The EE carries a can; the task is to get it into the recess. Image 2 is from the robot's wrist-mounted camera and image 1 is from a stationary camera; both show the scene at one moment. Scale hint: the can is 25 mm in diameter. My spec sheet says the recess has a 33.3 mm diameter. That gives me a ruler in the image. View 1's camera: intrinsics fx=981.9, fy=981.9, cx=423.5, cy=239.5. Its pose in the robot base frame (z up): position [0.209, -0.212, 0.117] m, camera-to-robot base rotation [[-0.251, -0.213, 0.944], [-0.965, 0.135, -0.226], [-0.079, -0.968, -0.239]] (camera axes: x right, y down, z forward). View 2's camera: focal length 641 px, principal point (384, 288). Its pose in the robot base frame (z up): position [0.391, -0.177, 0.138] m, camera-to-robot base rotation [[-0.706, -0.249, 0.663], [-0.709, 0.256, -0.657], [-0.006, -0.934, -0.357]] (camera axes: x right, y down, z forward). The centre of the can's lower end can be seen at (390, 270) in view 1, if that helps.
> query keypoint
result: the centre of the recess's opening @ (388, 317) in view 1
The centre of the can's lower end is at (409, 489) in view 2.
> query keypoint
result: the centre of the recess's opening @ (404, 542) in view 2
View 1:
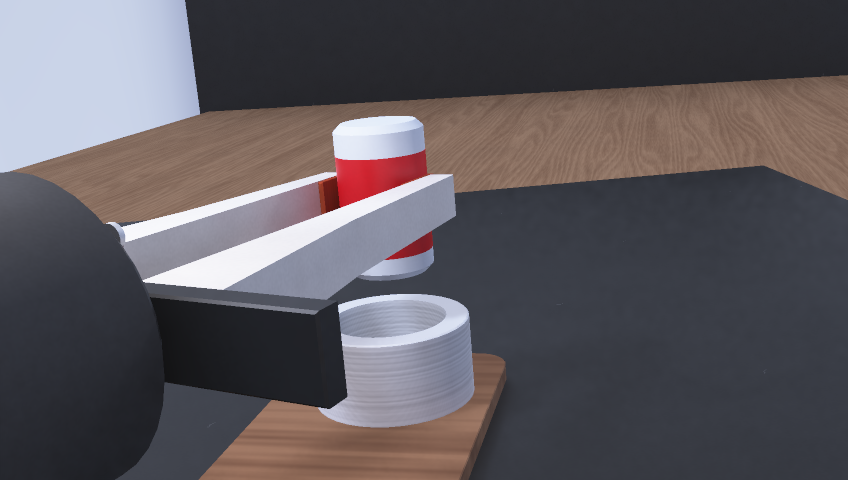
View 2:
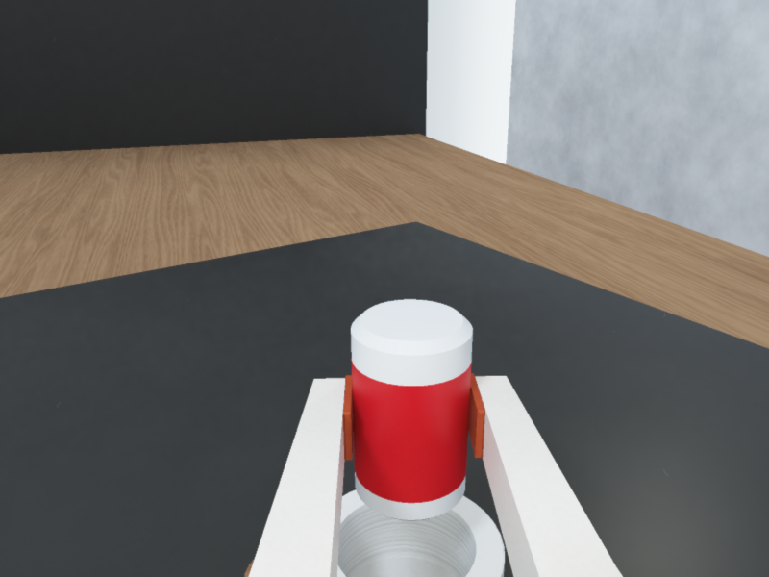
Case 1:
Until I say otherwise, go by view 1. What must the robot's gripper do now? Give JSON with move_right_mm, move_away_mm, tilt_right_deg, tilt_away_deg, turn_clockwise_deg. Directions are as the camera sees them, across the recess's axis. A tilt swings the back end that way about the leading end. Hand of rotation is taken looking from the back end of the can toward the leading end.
{"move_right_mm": -1.9, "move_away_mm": -0.7, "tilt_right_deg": 0, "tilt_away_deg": 0, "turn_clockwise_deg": 0}
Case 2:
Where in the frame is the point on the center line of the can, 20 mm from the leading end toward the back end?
(384, 201)
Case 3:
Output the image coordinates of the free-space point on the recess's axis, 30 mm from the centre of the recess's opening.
(379, 215)
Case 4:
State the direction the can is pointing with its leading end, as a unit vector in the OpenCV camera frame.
[0.08, 0.97, 0.24]
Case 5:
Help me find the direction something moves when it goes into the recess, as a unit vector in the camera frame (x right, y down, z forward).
[0.08, 0.97, 0.24]
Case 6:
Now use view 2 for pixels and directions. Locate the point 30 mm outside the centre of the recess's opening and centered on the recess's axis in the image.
(405, 433)
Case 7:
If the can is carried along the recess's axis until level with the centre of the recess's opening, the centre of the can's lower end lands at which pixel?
(409, 537)
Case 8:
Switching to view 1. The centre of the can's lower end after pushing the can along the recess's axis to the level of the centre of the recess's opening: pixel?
(395, 316)
